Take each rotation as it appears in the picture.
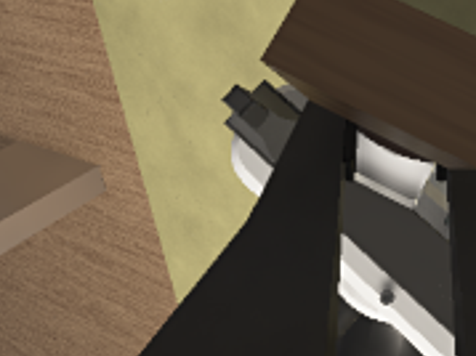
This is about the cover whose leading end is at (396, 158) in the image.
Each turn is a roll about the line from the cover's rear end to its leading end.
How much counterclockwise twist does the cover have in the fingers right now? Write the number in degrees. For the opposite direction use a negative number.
-27
